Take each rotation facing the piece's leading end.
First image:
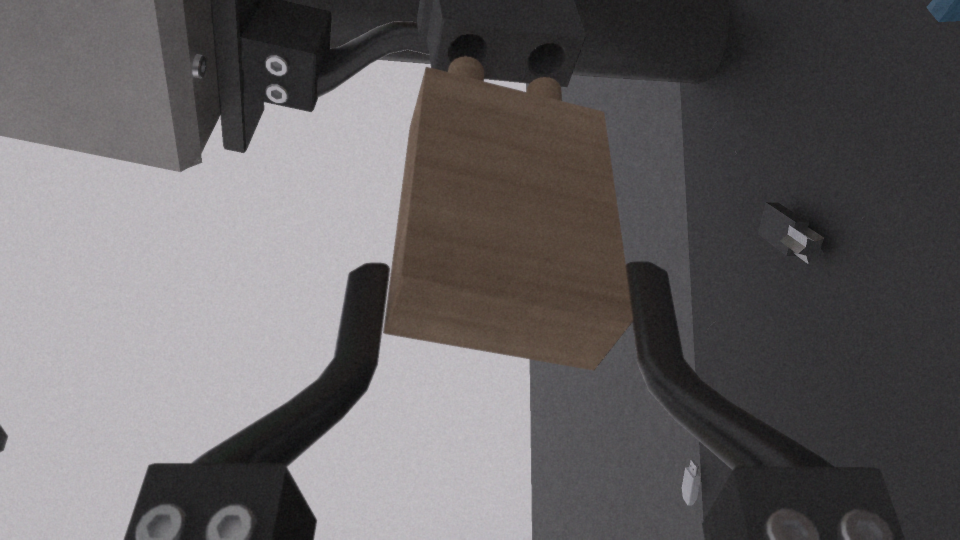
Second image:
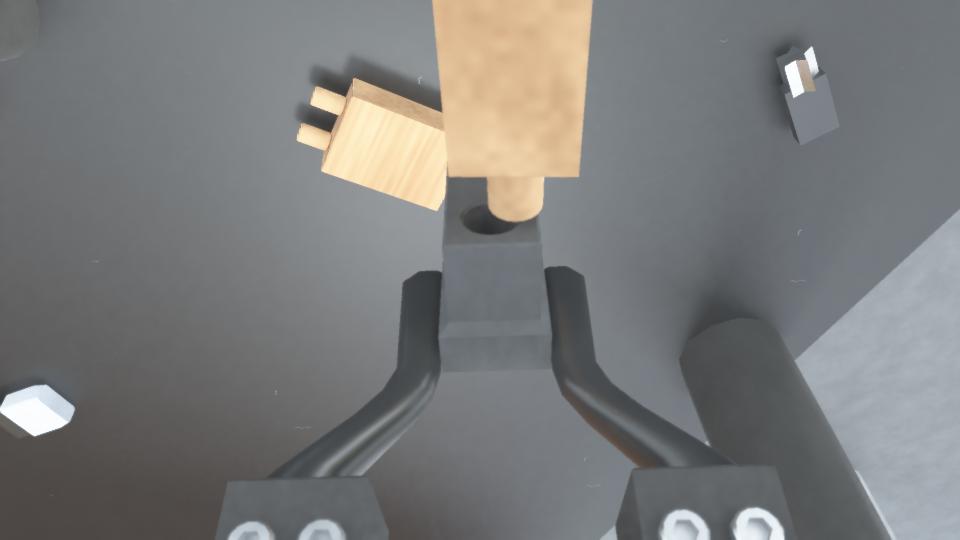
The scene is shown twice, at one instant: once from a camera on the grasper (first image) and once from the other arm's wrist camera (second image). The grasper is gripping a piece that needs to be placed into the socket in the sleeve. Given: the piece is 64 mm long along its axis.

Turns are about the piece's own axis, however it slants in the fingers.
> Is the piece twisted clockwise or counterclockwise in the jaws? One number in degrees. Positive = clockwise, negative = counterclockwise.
-18
